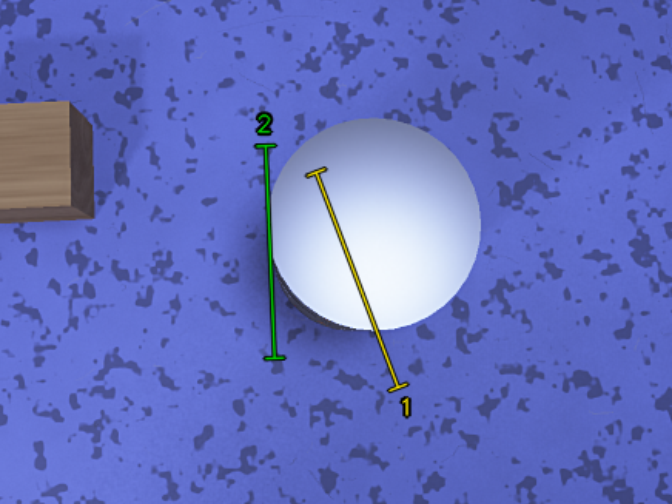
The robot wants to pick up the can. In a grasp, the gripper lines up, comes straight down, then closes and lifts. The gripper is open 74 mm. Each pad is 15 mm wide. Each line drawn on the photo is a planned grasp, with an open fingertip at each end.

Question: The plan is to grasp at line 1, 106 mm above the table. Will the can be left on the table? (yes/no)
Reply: yes
